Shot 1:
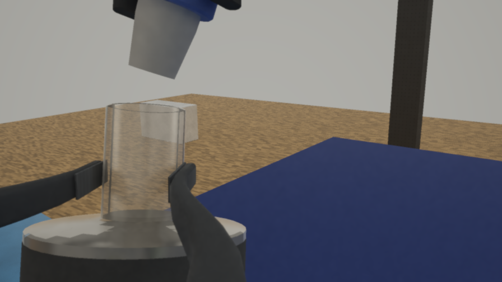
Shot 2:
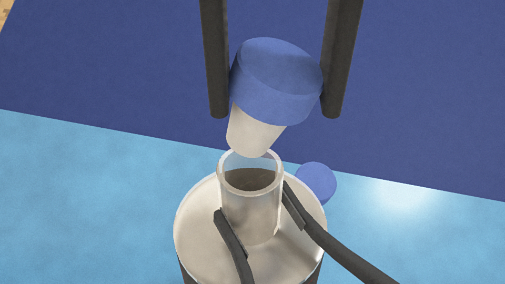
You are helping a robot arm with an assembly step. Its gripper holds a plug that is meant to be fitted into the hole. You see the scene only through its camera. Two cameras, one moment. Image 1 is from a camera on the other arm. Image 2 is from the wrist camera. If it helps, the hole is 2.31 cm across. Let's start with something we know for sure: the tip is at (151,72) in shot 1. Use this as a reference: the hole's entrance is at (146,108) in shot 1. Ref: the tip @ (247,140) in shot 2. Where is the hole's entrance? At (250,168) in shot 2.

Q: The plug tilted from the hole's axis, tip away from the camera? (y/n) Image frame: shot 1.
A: yes

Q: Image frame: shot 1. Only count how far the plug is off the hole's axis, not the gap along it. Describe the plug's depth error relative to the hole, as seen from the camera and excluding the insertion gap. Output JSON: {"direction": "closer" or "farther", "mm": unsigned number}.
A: {"direction": "farther", "mm": 3}

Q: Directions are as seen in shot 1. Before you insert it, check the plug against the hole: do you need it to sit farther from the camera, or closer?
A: Closer

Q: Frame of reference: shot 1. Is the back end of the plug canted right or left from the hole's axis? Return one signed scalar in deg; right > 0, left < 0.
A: 13

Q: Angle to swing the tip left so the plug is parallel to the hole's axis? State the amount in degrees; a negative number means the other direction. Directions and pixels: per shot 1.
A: -13
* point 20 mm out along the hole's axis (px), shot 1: (149,53)
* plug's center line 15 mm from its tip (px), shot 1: (163,32)
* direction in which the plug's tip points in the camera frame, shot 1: [-0.31, 0.95, 0.11]
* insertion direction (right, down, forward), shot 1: [-0.03, 1.00, -0.05]
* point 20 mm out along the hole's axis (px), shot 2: (249,134)
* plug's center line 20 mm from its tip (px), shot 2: (264,104)
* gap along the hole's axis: 14 mm
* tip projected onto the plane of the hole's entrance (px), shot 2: (247,163)
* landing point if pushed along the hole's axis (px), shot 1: (150,109)

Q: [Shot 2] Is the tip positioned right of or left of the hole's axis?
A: left
